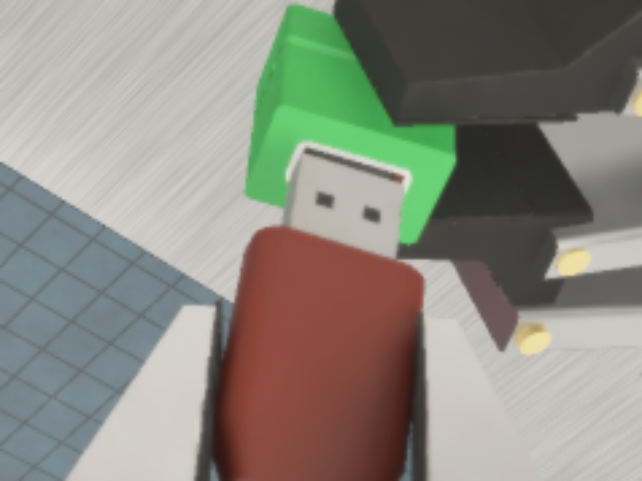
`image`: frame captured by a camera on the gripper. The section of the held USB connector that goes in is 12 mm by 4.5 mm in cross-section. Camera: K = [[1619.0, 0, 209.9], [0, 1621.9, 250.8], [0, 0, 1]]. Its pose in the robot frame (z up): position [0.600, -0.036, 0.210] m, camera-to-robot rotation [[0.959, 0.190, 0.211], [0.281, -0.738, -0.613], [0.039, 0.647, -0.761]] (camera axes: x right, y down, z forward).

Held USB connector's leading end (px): (347, 179)
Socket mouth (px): (348, 176)
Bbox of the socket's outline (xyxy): [291, 146, 405, 206]
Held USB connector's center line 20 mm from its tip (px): (325, 327)
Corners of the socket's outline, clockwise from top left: (304, 146), (405, 175), (391, 206), (291, 178)
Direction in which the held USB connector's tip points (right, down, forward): [0.16, -0.78, 0.60]
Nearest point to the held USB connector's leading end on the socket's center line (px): (346, 230)
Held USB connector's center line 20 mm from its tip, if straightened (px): (342, 300)
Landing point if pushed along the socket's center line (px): (349, 126)

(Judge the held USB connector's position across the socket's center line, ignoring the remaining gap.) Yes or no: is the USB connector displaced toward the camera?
Yes

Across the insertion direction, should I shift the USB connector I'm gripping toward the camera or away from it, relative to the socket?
I should shift it away from the camera.

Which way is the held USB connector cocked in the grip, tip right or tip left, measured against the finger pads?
Right

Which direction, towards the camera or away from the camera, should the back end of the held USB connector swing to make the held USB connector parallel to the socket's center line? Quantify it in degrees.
12° towards

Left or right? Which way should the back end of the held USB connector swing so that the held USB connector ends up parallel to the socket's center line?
Right

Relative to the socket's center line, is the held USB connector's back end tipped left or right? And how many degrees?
5° left

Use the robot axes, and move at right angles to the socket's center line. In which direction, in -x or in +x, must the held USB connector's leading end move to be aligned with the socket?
+x

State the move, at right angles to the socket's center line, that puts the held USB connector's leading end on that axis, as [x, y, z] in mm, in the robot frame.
[2.2, -6.8, 0.1]

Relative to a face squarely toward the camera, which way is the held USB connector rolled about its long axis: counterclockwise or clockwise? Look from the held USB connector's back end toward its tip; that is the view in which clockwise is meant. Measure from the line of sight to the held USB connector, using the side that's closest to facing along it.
Clockwise

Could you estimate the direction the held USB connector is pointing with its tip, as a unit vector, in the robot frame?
[0.14, 0.25, -0.96]

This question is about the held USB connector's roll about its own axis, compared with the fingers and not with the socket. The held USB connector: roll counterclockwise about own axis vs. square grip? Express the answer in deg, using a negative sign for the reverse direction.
-17

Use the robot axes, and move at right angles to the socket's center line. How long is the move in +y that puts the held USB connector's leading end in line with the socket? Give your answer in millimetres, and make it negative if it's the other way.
-6.8
